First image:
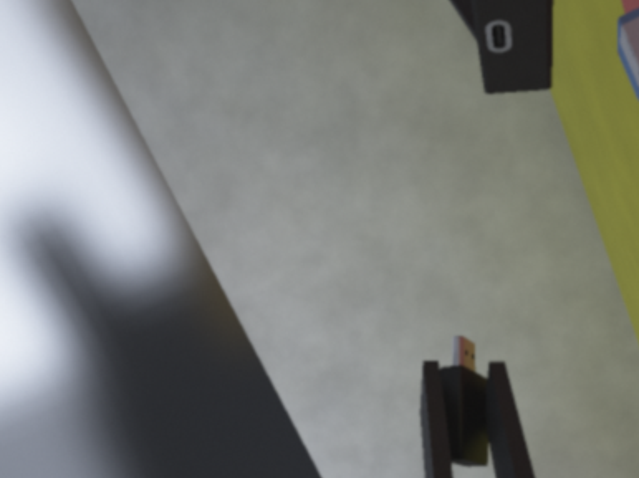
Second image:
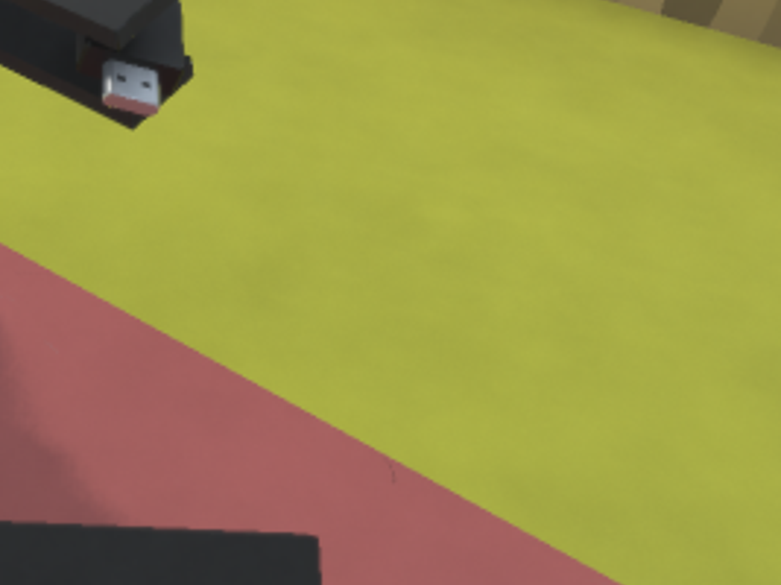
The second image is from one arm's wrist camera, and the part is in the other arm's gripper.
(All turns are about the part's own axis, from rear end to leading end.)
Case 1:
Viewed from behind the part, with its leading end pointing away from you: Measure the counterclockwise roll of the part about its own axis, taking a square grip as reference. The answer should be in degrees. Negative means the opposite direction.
29
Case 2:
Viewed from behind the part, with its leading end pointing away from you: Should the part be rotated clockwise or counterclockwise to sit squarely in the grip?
clockwise
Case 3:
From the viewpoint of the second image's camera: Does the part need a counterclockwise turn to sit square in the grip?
yes
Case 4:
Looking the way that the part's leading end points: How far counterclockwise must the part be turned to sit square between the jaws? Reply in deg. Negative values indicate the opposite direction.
-29
